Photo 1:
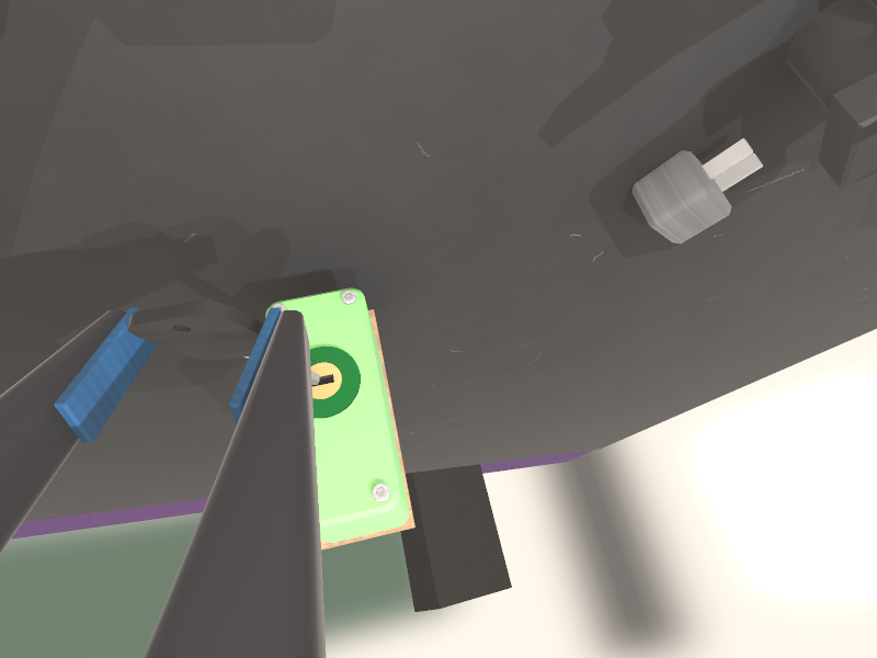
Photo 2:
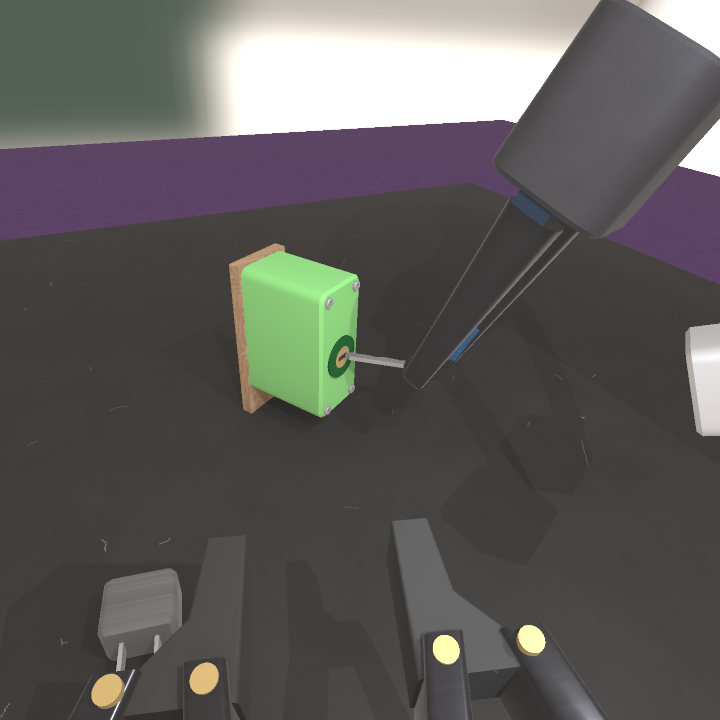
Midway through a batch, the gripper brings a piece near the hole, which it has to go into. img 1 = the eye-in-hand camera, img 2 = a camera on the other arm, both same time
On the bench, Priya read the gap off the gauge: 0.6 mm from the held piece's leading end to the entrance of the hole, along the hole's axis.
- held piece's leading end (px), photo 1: (315, 381)
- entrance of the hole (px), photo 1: (322, 380)
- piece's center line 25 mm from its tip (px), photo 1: (267, 360)
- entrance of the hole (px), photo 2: (342, 356)
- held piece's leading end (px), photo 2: (345, 355)
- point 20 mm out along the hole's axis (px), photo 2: (372, 368)
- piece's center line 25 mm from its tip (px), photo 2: (389, 361)
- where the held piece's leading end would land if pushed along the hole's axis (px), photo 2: (344, 354)
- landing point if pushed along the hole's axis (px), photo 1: (315, 382)

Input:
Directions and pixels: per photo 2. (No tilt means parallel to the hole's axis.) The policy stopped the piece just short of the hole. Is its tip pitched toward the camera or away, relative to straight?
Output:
Its tip is pitched toward the camera.

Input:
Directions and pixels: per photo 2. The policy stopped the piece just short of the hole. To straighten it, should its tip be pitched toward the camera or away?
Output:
Its tip should be pitched away from the camera.

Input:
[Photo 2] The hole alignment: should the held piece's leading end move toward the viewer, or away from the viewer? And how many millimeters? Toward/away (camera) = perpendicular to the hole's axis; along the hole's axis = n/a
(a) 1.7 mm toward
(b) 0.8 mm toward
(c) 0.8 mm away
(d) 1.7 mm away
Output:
a

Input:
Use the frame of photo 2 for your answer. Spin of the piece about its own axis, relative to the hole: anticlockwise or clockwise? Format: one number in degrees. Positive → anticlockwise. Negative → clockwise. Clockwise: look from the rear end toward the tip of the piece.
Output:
-13

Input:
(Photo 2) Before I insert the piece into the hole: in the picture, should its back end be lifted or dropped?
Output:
Dropped

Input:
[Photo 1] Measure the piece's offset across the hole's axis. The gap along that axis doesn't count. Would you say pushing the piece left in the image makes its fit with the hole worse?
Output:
Yes

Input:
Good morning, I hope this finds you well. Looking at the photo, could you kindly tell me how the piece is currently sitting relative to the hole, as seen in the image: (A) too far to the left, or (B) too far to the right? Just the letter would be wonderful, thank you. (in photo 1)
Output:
A
